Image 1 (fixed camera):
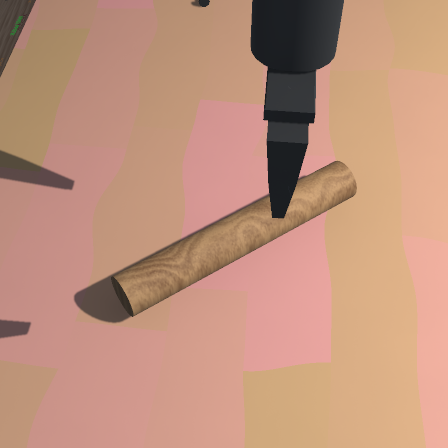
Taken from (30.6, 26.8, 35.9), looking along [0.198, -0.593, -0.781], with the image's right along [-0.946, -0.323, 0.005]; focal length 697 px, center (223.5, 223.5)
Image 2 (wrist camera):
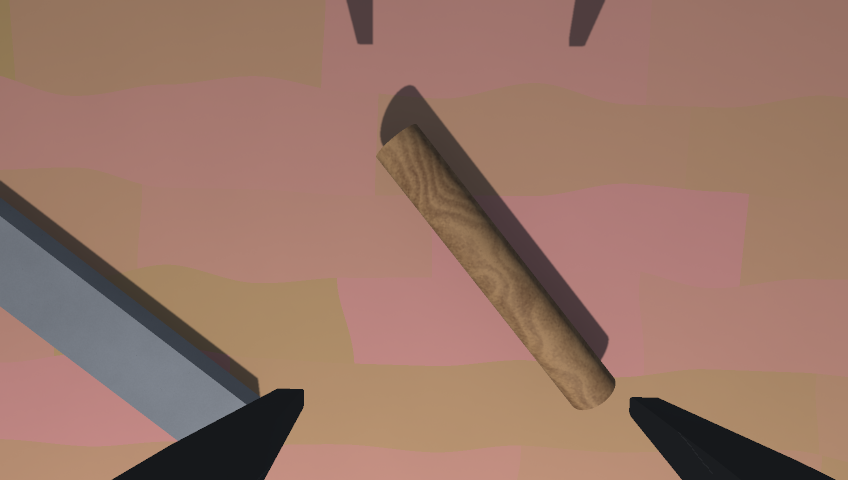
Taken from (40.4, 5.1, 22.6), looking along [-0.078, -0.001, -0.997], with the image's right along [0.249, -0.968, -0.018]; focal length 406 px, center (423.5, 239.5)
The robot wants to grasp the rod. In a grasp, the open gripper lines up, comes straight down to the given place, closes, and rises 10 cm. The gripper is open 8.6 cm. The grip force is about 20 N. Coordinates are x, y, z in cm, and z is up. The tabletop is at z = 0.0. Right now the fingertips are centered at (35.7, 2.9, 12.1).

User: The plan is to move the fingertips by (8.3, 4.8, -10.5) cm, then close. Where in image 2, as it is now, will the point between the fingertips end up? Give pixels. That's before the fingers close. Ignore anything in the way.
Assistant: (398, 126)

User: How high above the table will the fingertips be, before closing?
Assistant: 1.7 cm

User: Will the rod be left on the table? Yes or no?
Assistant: Yes

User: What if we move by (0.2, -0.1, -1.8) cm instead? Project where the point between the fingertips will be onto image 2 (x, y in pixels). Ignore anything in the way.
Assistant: (464, 368)
